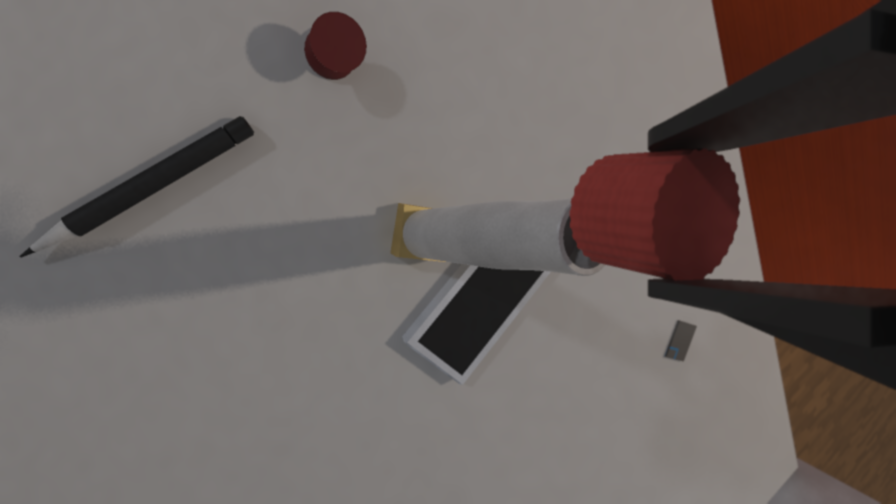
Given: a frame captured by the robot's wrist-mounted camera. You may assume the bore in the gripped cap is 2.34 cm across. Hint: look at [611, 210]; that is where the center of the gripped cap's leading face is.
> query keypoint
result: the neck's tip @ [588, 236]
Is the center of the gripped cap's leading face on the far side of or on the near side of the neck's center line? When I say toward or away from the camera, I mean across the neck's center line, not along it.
near side
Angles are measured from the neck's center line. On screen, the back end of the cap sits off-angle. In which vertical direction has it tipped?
Down
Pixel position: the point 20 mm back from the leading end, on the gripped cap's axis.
[683, 216]
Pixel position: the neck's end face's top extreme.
[588, 198]
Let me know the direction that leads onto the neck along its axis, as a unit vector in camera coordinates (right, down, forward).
[-0.44, -0.04, 0.90]
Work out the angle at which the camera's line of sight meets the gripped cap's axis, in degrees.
46.9°
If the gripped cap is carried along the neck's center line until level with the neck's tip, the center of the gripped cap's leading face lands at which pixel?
[585, 211]
